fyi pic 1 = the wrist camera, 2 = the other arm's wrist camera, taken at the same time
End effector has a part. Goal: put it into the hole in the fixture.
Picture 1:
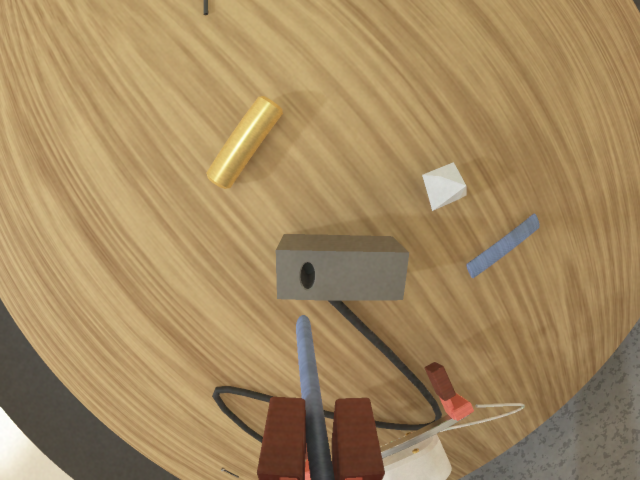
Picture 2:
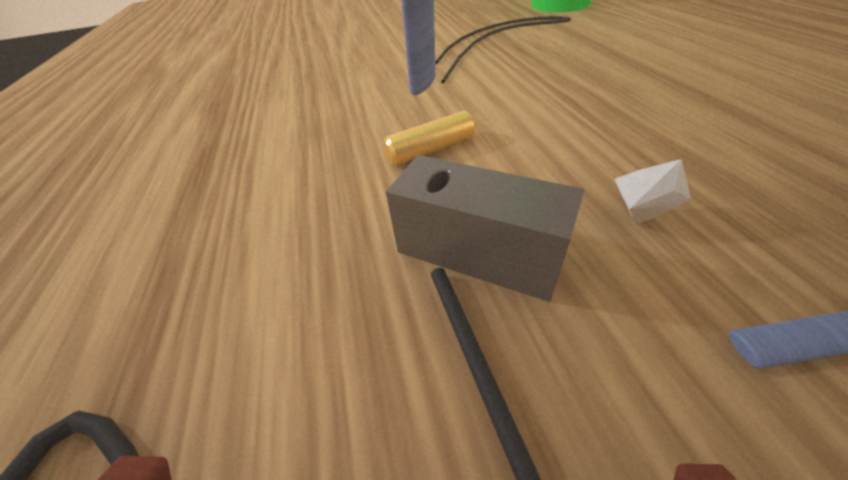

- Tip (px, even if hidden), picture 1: (303, 326)
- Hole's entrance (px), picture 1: (307, 276)
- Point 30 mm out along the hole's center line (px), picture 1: (305, 301)
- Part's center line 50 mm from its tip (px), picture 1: (316, 436)
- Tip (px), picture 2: (422, 84)
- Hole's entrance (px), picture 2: (438, 180)
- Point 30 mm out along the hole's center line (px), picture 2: (434, 110)
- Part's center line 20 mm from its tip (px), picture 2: (419, 16)
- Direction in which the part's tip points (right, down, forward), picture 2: [0.05, 0.54, 0.84]
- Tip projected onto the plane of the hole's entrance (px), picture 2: (431, 188)
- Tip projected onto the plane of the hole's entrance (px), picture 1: (306, 286)
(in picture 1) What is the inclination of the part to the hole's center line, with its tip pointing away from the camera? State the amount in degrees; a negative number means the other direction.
-9
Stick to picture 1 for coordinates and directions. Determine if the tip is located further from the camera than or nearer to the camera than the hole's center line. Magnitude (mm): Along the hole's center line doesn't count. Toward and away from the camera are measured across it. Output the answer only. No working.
Further, 6.0 mm
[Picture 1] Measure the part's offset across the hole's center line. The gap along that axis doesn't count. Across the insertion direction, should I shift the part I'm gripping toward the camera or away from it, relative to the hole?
I should shift it toward the camera.
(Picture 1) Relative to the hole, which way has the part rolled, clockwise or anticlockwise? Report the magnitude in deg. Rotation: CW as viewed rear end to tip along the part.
0°
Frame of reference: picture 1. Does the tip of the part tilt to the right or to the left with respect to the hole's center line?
Left
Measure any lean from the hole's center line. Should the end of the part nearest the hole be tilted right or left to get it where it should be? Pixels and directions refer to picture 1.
right
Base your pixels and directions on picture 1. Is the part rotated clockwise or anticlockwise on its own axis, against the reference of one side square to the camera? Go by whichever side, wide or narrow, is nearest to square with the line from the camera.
Clockwise
